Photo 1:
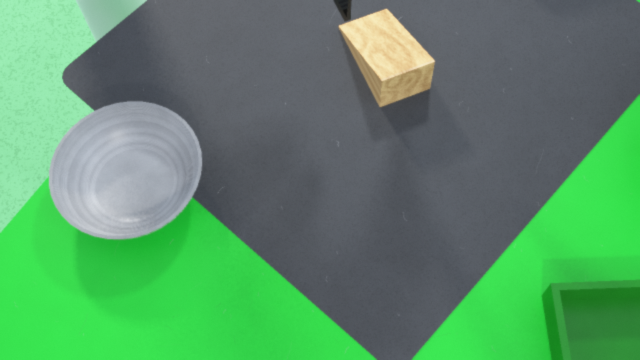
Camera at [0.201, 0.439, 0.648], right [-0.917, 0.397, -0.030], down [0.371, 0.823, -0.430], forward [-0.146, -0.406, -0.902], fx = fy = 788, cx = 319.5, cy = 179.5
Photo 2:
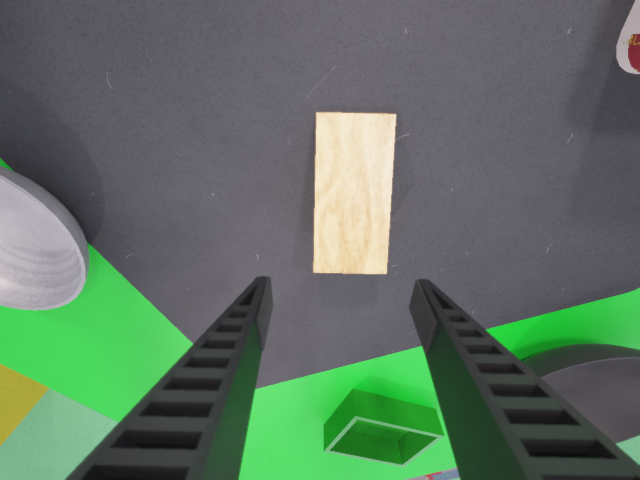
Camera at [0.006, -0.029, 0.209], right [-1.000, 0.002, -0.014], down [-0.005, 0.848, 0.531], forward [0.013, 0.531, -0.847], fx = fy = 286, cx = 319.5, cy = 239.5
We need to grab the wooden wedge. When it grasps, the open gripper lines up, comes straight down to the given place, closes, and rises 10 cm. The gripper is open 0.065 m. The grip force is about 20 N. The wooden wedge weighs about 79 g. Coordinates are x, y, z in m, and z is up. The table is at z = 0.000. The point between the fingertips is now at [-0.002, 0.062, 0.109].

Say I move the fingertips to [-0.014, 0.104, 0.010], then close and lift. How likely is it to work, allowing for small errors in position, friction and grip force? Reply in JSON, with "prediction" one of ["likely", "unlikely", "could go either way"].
{"prediction": "likely"}
